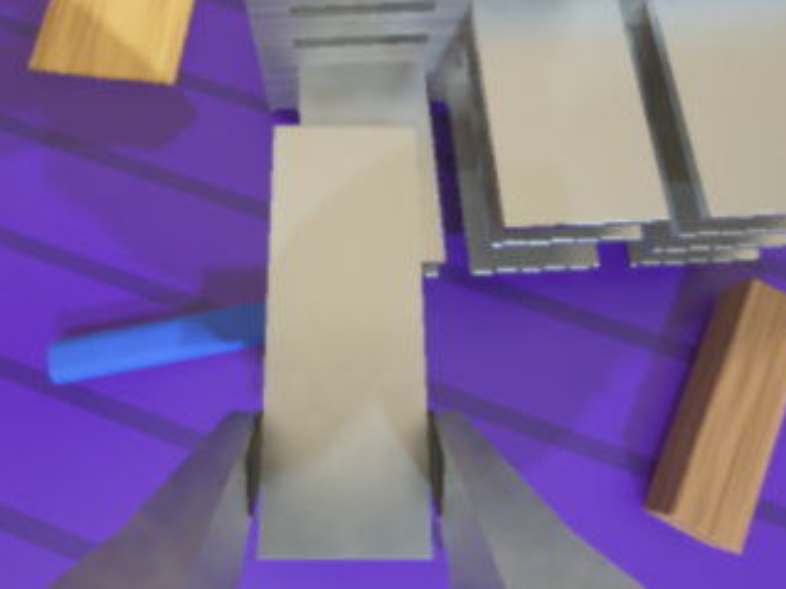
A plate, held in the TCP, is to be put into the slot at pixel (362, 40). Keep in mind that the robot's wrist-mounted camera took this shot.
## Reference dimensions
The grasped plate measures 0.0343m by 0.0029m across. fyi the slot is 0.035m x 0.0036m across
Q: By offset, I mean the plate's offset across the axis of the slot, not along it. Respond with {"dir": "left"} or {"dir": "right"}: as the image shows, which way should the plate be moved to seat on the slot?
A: {"dir": "right"}
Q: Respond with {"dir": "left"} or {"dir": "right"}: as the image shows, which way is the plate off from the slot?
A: {"dir": "left"}
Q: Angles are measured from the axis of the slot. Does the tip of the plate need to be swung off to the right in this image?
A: No.
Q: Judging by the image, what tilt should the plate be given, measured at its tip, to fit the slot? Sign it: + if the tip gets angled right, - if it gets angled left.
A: -3°
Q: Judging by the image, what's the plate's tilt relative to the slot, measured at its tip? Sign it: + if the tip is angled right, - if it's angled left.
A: 3°
